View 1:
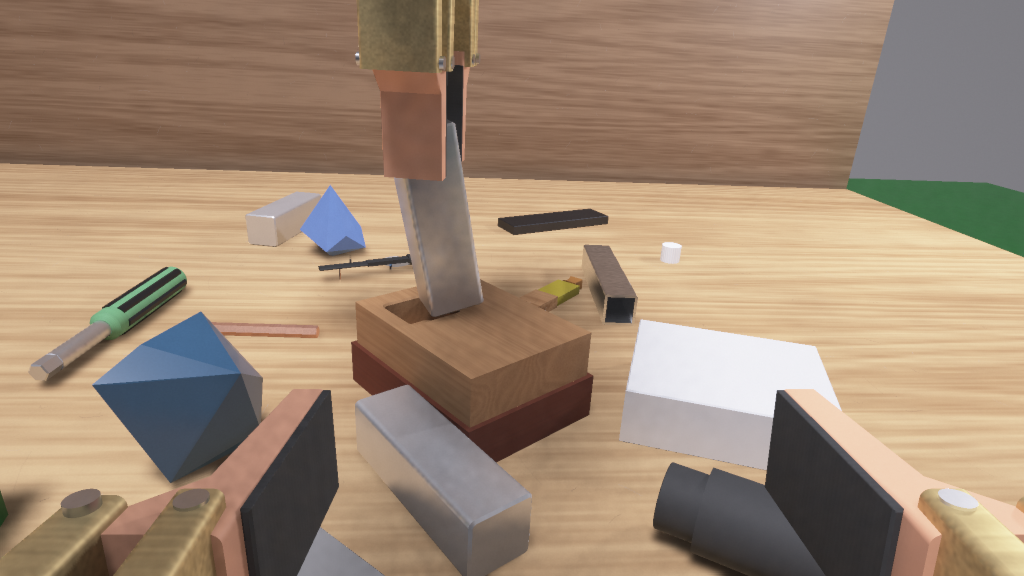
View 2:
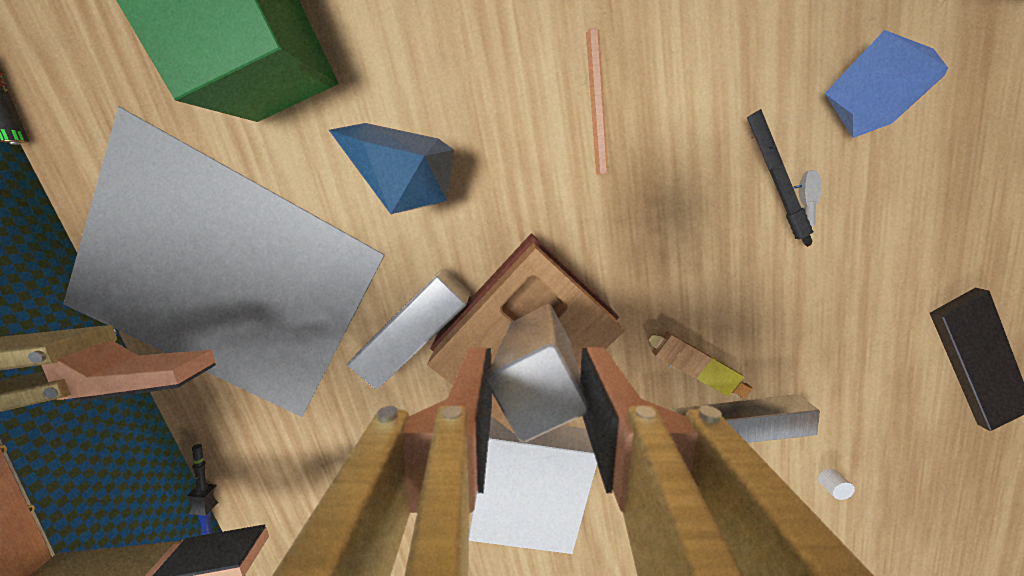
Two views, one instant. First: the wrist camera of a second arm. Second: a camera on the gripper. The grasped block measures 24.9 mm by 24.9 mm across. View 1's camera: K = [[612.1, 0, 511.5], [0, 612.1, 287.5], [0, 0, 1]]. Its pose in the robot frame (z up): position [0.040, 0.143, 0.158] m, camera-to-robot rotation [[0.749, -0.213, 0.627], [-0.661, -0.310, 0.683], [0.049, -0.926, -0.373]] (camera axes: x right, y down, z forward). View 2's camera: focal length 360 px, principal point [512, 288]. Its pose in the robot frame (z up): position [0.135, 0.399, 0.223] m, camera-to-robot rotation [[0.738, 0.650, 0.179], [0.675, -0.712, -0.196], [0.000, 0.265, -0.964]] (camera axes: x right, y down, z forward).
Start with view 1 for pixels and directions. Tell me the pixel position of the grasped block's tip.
[451, 300]
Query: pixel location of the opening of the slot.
[421, 308]
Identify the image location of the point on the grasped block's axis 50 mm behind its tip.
[431, 197]
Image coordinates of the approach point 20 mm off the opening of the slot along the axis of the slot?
[421, 267]
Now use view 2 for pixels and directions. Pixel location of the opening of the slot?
[533, 307]
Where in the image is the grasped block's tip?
[539, 333]
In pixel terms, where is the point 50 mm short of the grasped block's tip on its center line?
[538, 363]
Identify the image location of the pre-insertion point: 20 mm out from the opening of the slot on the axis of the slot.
[536, 321]
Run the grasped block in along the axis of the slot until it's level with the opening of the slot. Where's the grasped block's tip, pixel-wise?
[539, 331]
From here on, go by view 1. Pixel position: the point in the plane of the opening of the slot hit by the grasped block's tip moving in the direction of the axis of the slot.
[450, 307]
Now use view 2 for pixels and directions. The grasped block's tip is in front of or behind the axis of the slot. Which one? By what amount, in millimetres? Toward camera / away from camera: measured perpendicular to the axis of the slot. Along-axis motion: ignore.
behind, 13.6 mm
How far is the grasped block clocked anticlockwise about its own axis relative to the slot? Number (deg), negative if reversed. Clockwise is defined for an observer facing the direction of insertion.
-19
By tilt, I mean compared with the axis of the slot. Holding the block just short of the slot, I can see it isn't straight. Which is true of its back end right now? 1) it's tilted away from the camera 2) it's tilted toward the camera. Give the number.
2
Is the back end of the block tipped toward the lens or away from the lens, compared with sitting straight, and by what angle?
Toward the lens, 10°
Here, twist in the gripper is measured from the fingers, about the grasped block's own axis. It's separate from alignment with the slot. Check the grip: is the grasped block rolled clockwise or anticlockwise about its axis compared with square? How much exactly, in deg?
anticlockwise, 28°
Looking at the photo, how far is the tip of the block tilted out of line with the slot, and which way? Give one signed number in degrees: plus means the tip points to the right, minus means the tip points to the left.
3°
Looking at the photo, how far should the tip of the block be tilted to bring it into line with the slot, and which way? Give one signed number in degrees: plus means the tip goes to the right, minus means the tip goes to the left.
-3°
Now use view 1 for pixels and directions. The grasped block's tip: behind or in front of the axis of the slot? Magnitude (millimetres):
behind, 0.3 mm
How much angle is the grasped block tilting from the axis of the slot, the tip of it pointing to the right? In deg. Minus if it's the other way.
10
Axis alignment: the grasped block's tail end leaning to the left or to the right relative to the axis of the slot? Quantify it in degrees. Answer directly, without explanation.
left, 10°
